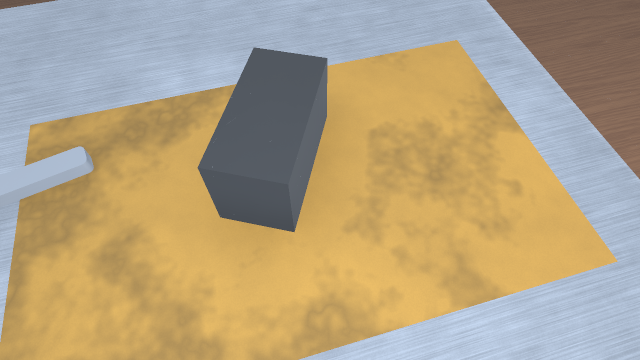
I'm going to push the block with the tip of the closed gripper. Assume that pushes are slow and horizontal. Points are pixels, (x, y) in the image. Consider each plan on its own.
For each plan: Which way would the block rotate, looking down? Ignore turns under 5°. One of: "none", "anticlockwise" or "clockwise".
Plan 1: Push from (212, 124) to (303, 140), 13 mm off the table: clockwise
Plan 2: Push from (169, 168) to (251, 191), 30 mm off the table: anticlockwise
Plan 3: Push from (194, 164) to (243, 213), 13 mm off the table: anticlockwise
